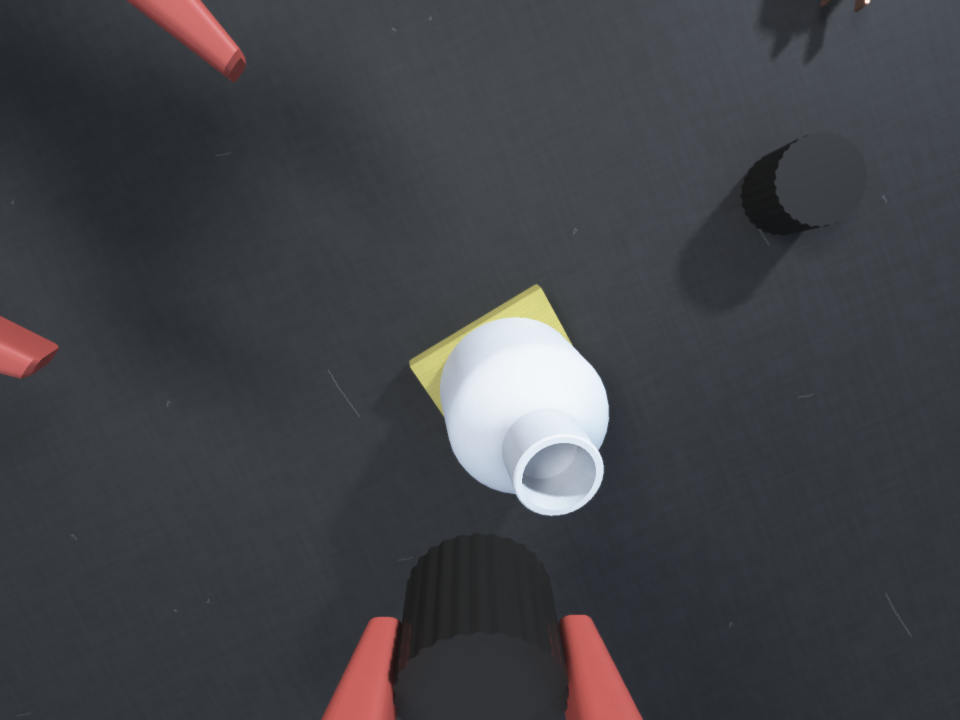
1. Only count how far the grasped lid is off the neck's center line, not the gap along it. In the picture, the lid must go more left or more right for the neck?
More right

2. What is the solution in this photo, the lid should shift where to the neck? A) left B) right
B

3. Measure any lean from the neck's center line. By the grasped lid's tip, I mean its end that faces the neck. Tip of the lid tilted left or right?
Right
